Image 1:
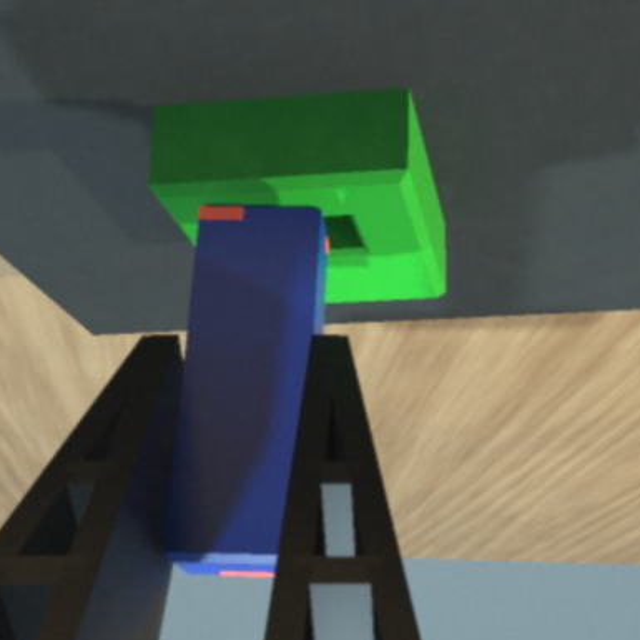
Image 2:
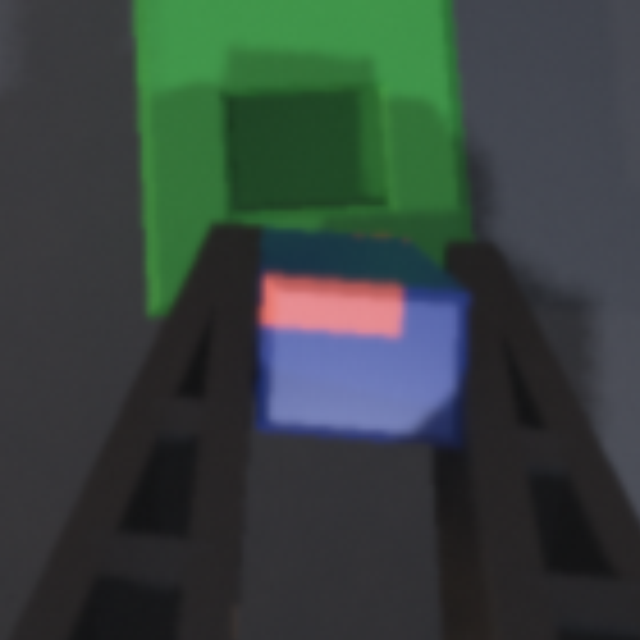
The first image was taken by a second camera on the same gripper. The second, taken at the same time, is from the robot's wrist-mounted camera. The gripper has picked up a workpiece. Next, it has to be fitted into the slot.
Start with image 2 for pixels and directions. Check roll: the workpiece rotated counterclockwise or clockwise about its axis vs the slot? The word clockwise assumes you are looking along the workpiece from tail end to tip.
Clockwise
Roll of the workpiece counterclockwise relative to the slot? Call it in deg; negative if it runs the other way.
-7.3
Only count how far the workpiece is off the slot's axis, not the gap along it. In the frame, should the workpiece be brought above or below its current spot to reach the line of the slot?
Above
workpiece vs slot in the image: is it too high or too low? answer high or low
low
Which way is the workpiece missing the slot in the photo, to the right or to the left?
It's missing it to the right.
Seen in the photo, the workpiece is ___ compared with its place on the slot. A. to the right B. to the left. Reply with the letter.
A
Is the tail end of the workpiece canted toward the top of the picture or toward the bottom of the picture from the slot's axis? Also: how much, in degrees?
Down, 0.1°
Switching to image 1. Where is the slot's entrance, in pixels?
(300, 238)
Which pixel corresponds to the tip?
(266, 220)
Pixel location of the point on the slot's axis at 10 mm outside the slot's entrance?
(297, 304)
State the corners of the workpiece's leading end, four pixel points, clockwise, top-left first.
(208, 203), (315, 205), (321, 236), (220, 234)
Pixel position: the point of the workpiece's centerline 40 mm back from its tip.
(241, 530)
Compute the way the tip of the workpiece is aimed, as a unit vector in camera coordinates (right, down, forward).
[0.03, -0.94, 0.35]
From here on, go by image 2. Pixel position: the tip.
(329, 287)
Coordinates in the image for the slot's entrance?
(307, 150)
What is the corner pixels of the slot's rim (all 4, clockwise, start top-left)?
(227, 96), (380, 88), (389, 205), (234, 213)
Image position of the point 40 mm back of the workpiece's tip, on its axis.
(359, 352)
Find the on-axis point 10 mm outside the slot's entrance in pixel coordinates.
(309, 154)
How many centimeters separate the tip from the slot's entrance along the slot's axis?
0.3 cm
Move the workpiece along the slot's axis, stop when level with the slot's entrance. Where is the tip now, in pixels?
(328, 282)
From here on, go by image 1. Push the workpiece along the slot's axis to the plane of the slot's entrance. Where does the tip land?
(267, 196)
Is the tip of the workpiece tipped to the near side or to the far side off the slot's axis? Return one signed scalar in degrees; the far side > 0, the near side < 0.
-0.2
